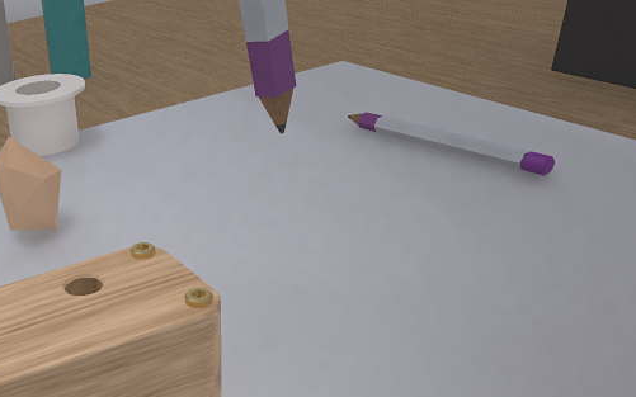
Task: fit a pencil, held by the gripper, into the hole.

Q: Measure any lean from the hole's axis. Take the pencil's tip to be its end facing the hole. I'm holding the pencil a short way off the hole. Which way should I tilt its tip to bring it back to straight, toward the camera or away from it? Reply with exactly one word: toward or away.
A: toward

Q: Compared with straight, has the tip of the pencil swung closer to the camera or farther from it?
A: farther

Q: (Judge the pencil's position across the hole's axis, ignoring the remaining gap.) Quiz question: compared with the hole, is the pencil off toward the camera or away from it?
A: Toward it

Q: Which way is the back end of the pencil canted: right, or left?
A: It's canted left.

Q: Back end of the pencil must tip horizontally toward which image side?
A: Right

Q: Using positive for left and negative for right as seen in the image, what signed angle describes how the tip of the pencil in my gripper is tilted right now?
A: -11°

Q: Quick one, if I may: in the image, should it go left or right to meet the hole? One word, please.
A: left
